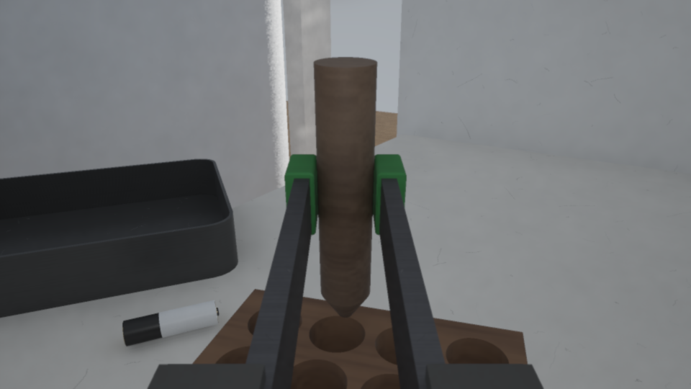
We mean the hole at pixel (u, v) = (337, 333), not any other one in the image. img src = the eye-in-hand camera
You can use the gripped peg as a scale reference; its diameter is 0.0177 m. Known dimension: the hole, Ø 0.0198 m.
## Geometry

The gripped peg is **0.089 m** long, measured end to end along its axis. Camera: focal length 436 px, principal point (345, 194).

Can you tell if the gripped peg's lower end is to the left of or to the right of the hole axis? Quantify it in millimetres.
right, 3.1 mm
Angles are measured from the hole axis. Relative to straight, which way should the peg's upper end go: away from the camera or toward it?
Its upper end should go away from the camera.
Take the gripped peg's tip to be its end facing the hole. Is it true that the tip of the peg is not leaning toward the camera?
Yes
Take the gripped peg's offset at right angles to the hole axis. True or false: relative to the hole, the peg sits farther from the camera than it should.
True
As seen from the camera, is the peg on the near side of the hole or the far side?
far
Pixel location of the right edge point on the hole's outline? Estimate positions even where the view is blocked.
(365, 332)
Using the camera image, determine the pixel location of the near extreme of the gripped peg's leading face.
(345, 317)
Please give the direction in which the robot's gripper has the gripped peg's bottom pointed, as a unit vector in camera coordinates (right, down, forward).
[0.00, 0.90, 0.44]
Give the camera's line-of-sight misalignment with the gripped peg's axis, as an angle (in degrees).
49 degrees
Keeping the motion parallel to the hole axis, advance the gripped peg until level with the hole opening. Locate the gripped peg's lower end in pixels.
(345, 318)
